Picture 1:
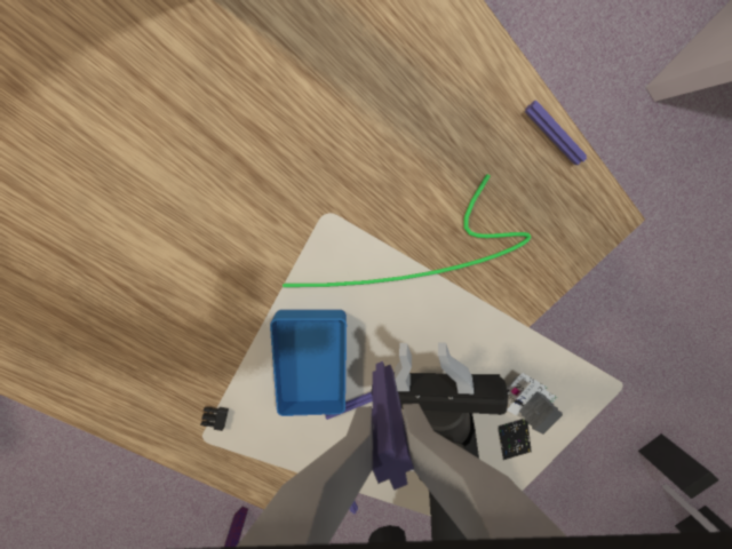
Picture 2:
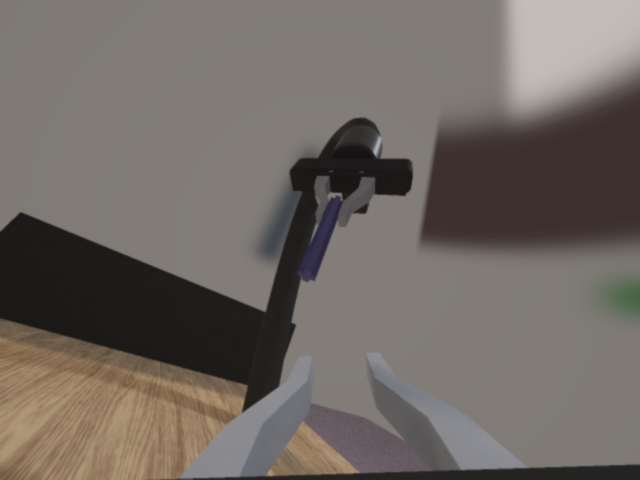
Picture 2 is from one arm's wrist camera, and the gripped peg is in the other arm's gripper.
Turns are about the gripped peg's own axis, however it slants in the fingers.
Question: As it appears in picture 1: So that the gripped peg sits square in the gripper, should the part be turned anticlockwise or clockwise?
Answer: Clockwise

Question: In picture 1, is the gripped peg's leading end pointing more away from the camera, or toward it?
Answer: Away

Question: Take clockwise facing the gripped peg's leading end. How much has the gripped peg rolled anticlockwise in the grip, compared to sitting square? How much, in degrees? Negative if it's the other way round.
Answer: -19

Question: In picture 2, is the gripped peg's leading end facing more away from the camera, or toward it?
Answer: Toward

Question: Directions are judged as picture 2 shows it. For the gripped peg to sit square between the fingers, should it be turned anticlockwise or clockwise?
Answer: Anticlockwise
